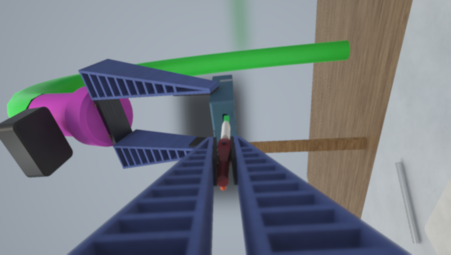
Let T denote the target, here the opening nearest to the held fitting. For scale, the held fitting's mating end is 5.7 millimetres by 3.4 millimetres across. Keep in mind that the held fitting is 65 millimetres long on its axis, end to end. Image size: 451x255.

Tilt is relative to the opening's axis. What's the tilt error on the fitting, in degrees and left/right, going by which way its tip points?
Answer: 2° right
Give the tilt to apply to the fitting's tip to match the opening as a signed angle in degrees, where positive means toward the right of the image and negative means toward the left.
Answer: -2°
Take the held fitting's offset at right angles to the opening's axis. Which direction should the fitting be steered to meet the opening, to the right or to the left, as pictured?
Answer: It should be steered to the left.
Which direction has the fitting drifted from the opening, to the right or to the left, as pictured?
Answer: It has drifted to the right.
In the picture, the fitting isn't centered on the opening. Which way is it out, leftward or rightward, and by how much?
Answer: Rightward, 1.2 mm
